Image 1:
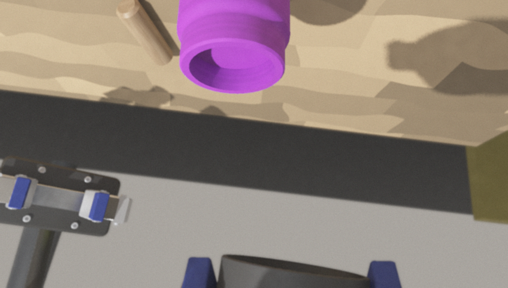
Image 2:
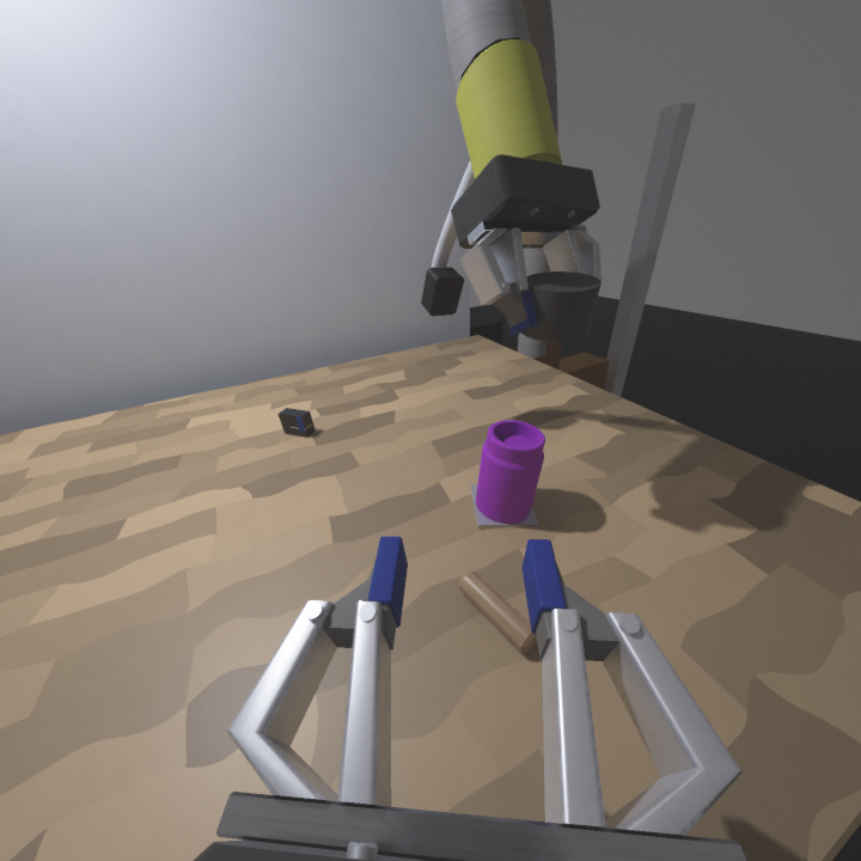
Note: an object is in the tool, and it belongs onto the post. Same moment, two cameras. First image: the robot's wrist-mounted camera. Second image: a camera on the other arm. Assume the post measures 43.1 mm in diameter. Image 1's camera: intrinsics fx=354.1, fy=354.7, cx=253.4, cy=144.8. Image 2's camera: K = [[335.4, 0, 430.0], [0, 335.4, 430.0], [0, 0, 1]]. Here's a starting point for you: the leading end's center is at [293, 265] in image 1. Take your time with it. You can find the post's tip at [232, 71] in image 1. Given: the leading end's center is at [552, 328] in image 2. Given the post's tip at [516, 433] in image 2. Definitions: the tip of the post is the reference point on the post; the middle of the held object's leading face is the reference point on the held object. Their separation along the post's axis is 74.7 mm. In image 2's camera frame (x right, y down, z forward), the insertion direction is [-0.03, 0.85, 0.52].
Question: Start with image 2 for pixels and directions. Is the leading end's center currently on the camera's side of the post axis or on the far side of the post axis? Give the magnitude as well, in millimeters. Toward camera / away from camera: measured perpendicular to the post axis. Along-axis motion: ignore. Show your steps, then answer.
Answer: Image 2: leading end at [552, 328], post at [516, 433]
Image 1: leading end at [293, 265], post at [232, 71]
Let g be the gap along the axis, d the offset away from image 2's camera, and s the offset to the right in image 2
s ≈ 9.7 mm
In image 2 it looks 75.8 mm out along the axis: 0.86 g + 0.51 d - 0.01 s = 75.8
In image 1 it looks 59.9 mm out along the axis: 0.87 g - 0.37 d + 0.33 s = 59.9
Solving: g = 74.8 mm, d = 22.7 mm
Answer: 22.7 mm to the far side

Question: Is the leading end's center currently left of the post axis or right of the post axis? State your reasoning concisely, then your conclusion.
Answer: Leading end at [552, 328], post at [516, 433]
Gap along the axis ≈ 74.7 mm
Pushed straight on, it lands at [531, 422]
Its miss has a component of 12.8 px right
Scale that way ≈ 1.32 px/mm
Offset = 12.8 / 1.32 = 9.7 mm
Answer: right

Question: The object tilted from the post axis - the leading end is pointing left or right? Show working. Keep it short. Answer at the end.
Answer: Leading end at [552, 328]
30 mm back along its center line: [560, 282]
If it were straight, that would be at [562, 281]
The difference has a component of 1.9 px left
At about 1.64 px/mm, that's 1.9 / 1.64 = 1.2 mm
Its back end leans asin(1.2 / 30) = 2° that way, so its leading end points right
Answer: right

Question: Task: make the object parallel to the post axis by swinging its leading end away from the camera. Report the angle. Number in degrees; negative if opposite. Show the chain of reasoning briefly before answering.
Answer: If it were straight, the object would be seen about 77° from end-on
It's seen about 69° from end-on
Its back end leans 77 - 69 = 8° towards the camera, so its leading end points away from the camera
Answer: -8

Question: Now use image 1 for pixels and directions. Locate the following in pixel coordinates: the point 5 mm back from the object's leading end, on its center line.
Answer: [292, 281]

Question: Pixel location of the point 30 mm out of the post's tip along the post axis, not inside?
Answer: [229, 140]

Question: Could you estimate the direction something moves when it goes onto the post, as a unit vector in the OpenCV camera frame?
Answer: [0.02, -0.95, 0.31]

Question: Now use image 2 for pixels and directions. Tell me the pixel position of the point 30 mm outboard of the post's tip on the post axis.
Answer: [523, 398]

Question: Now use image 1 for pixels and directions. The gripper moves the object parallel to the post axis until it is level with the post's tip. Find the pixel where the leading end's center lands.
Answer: [290, 61]

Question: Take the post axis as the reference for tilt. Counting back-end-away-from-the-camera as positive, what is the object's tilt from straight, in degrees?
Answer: 4 degrees

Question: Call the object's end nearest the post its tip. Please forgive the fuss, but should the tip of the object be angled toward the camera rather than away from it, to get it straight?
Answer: No

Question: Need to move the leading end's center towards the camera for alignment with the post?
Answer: no

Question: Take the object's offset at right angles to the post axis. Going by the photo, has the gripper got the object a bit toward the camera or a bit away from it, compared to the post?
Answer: A bit toward the camera, 8.3 mm.
